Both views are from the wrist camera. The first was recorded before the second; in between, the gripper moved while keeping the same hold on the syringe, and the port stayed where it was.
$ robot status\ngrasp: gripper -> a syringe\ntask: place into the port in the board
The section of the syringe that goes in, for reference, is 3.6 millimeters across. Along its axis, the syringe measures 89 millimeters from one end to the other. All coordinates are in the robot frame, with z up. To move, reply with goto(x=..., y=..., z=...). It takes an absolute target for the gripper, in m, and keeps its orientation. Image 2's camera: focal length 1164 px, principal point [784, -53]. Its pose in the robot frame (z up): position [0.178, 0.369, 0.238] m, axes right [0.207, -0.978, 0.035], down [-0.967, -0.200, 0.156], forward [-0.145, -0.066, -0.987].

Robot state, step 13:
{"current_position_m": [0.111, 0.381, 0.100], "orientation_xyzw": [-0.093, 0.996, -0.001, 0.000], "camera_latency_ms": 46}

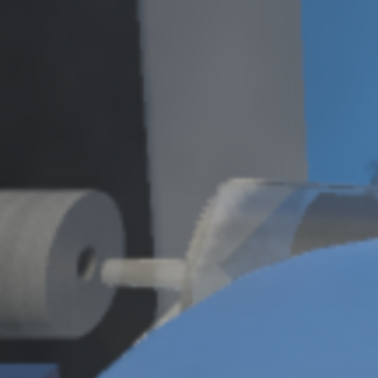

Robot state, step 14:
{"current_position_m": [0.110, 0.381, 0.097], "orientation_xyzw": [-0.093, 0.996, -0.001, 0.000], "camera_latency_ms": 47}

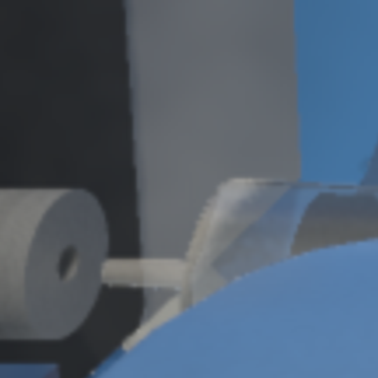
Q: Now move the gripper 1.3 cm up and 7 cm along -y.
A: goto(x=0.110, y=0.311, z=0.110)
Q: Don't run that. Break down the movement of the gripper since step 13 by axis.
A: [-0.001, 0.000, -0.003]
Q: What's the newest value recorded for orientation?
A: [-0.093, 0.996, -0.001, 0.000]
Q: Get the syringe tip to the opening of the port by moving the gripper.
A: goto(x=0.113, y=0.383, z=0.102)
